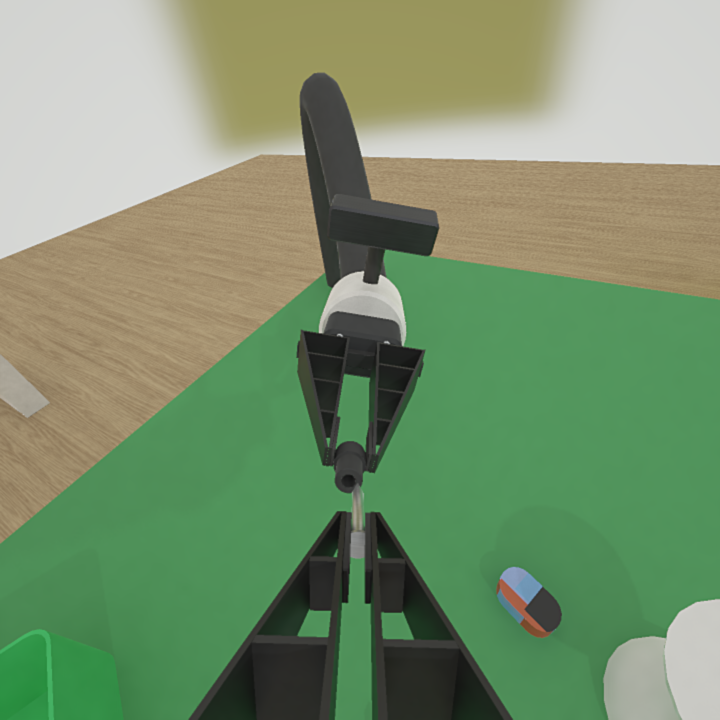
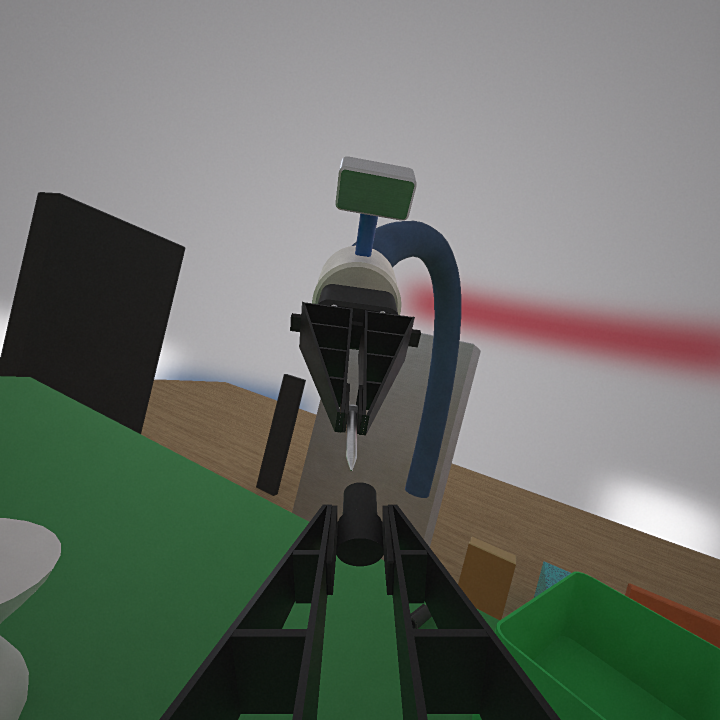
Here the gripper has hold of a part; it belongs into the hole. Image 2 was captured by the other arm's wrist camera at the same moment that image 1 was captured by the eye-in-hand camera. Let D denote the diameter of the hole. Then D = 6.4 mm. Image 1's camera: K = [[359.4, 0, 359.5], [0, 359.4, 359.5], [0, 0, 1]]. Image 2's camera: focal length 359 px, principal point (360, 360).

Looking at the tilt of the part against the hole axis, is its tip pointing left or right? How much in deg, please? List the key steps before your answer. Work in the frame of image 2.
Tip at (351, 470)
30 mm back along its center line: (351, 420)
If it were straight, that would be at (352, 421)
The difference has a component of 0.7 px left
At about 2.12 px/mm, that's 0.7 / 2.12 = 0.3 mm
Its rear end leans asin(0.3 / 30) = 1° that way, so its tip points right
Answer: right, 1°
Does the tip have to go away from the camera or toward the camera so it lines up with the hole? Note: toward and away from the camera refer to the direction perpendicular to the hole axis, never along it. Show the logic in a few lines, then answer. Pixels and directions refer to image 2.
Image 2: tip at (351, 470), hole at (360, 492)
Image 1: tip at (357, 484), hole at (348, 481)
Let g be the gap along the axis, d the offset away from image 2's camera, and s the offset to the right in image 2
s ≈ -3.5 mm
In image 2 it looks 8.4 mm out along the axis: 0.77 g - 0.63 d - 0.01 s = 8.4
In image 1 it looks 0.9 mm out along the axis: 0.54 g + 0.84 d - 0.07 s = 0.9
Solving: g = 7.5 mm, d = -4.1 mm
Answer: away
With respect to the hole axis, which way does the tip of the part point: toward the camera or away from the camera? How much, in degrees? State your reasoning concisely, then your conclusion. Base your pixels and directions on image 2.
Tip at (351, 470)
30 mm back along its center line: (351, 420)
If it were straight, that would be at (352, 421)
The difference has a component of 0.9 px toward the camera
At about 1.65 px/mm, that's 0.9 / 1.65 = 0.5 mm
Its rear end leans asin(0.5 / 30) = 1° that way, so its tip points away from the camera
Answer: away, 1°
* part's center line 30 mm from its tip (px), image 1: (357, 533)
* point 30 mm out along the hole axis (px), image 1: (345, 527)
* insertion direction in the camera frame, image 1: [0.00, -0.24, 0.97]
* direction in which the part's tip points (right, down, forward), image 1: [-0.01, -0.22, 0.98]
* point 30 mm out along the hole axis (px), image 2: (360, 439)
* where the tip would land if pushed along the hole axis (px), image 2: (350, 485)
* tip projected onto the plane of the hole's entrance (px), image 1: (357, 474)
